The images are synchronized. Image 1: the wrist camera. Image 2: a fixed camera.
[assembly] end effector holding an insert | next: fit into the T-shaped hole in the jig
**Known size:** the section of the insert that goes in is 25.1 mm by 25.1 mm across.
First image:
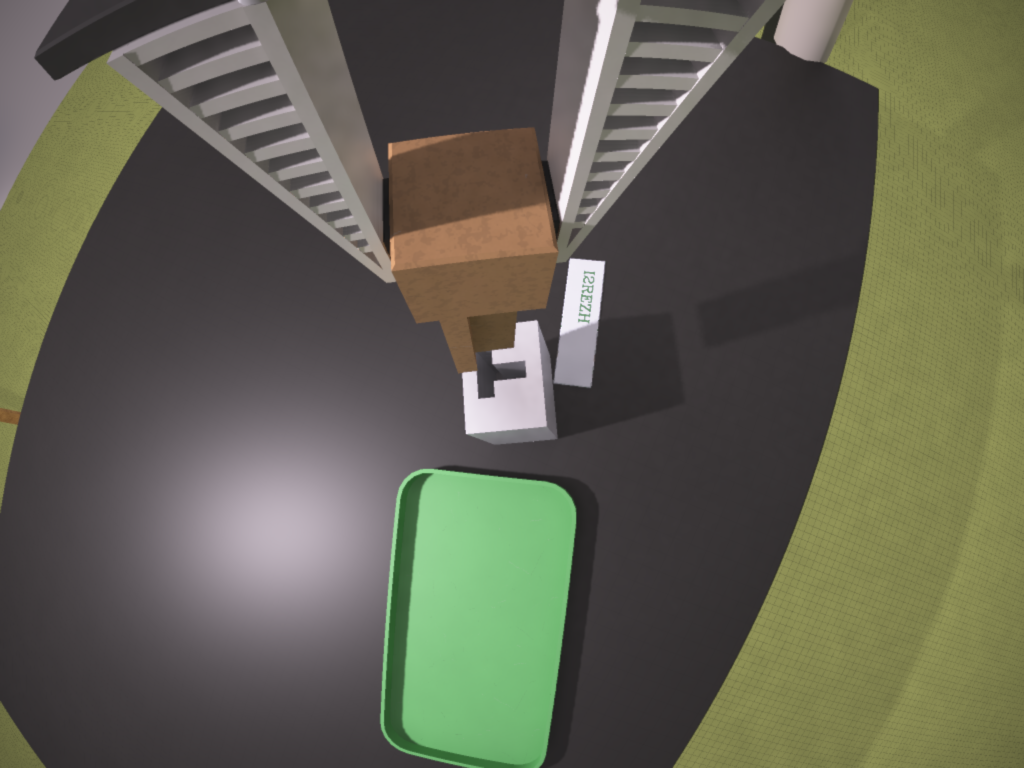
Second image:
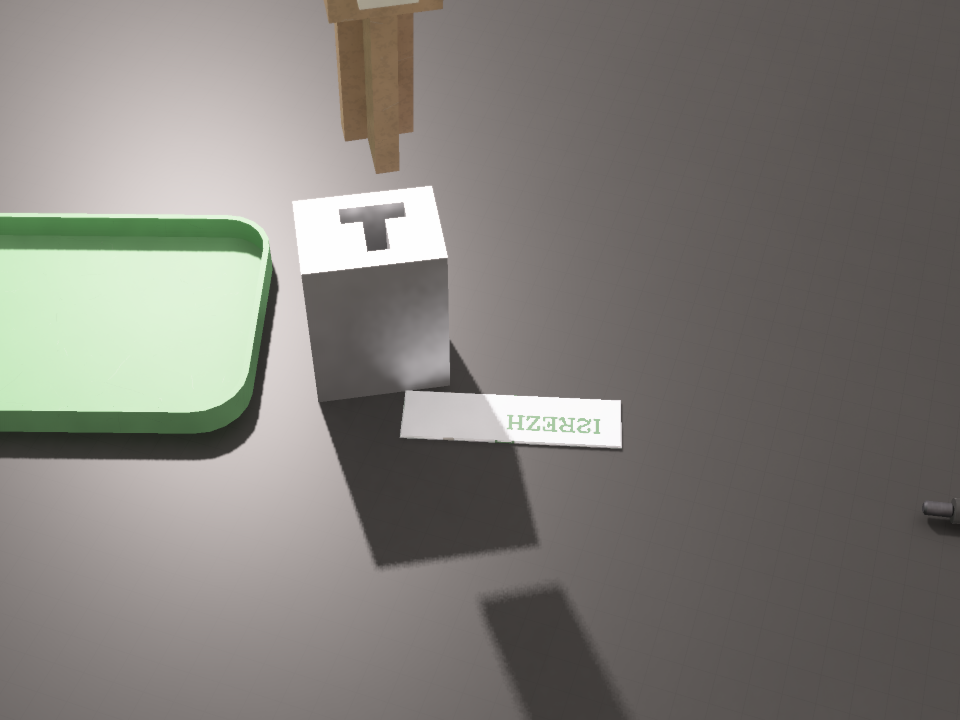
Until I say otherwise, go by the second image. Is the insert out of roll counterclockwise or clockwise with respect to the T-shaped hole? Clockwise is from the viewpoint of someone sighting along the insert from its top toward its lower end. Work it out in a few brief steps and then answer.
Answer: Across its lower end, its midline runs from x=346, y=150 to x=415, y=140
Matched to the T-shaped hole, that would run from x=346, y=149 to x=415, y=142
So it's rolled about 3° counterclockwise
Answer: Counterclockwise

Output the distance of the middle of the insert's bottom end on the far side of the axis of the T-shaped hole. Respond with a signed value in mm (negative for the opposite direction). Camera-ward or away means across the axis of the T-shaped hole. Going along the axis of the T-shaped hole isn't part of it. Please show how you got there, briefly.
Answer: The second image: lower end at x=381, y=145, T-shaped hole at x=374, y=227
The first image: lower end at x=484, y=341, T-shaped hole at x=501, y=371
Let g be the gap along the axis, d the offset away from the second image's camera, and s the offset to the right in the second image
s ≈ 4.5 mm
In the second image it looks 29.1 mm out along the axis: 0.74 g + 0.68 d = 29.1
In the first image it looks 2.8 mm across the axis (right is positive): -0.77 d + 0.63 s = 2.8
Solving: g = 39.3 mm, d = 0.0 mm
Answer: 0.0

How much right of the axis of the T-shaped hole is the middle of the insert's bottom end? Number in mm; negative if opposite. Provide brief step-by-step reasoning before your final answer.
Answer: Lower end at x=381, y=145, T-shaped hole at x=374, y=227
Gap along the axis ≈ 39.5 mm
Pushed straight in, it lands at x=386, y=226
Its miss has a component of 11.8 px right
Scale that way ≈ 2.62 px/mm
Offset = 11.8 / 2.62 = 4.5 mm
Answer: +4.5

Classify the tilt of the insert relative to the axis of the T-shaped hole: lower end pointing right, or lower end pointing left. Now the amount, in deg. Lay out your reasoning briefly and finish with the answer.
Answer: Lower end at x=381, y=145
50 mm back along its center line: x=378, y=46
If it were straight, that would be at x=373, y=28
The difference has a component of 3.2 px right
At about 3.03 px/mm, that's 3.2 / 3.03 = 1.1 mm
Its top leans asin(1.1 / 50) = 1° that way, so its lower end points left
Answer: 1° left

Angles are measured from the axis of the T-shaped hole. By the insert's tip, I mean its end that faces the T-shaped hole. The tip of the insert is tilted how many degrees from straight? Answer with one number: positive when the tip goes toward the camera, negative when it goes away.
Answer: -10°

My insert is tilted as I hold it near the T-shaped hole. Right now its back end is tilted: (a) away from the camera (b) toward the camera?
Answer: b
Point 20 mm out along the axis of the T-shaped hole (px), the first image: x=493, y=362
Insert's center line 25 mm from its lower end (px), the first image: x=481, y=322
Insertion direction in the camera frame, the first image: [0.16, 0.18, 0.97]
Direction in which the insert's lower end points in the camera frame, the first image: [-0.03, 0.21, 0.98]
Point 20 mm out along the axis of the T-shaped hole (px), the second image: x=371, y=187
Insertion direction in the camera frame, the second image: [0.00, 0.66, 0.75]
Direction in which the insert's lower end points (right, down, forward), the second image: [-0.04, 0.52, 0.85]
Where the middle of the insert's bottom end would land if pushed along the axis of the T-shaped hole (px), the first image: x=500, y=363
